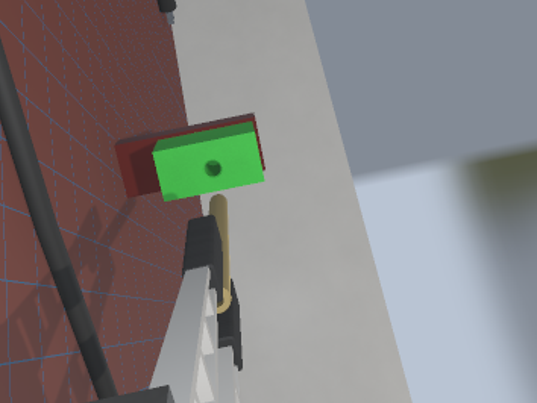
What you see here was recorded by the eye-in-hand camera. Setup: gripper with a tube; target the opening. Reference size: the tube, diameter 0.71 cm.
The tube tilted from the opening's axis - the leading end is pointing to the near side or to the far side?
Far side

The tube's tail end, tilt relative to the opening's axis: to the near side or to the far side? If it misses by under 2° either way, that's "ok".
Near side

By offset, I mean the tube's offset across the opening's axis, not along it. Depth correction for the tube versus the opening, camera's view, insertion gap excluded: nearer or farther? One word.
nearer

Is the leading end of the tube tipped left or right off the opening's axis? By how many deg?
Right, 0.3°

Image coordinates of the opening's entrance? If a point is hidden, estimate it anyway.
(212,169)

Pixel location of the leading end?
(218,202)

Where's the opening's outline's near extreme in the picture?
(212,161)

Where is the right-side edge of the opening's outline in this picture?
(220,169)

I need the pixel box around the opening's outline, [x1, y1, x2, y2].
[204, 161, 220, 177]

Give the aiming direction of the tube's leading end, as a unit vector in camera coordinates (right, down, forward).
[-0.01, -0.10, 0.99]

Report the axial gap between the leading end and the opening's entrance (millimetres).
34.8 mm

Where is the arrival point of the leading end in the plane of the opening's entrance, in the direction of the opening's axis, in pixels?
(218,176)
